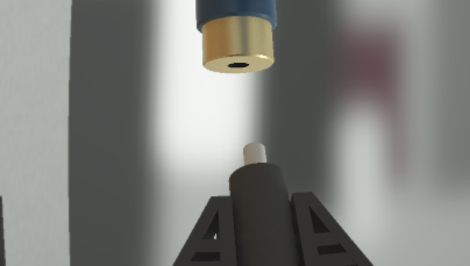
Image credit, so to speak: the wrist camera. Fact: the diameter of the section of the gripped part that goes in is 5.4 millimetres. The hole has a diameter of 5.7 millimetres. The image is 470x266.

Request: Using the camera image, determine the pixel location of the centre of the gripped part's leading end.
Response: (253, 148)
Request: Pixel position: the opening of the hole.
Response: (238, 65)
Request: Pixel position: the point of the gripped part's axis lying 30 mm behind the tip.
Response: (265, 257)
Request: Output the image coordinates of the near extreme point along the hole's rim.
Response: (238, 62)
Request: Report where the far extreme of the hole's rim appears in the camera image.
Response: (238, 68)
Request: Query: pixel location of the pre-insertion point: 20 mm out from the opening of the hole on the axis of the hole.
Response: (241, 142)
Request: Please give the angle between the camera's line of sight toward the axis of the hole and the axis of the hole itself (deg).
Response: 75°
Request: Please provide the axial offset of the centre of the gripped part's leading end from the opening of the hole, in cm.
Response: 2.2 cm
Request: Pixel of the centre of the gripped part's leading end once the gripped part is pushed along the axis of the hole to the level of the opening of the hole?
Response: (250, 65)
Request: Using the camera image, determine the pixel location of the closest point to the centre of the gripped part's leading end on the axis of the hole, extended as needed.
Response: (241, 148)
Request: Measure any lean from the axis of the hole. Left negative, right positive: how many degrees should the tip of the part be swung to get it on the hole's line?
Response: 3°
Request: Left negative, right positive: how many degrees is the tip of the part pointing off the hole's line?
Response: -3°
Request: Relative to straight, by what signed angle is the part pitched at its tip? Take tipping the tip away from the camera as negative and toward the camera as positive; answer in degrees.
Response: -31°
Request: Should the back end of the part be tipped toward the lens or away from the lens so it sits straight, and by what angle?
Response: Away from the lens, 31°
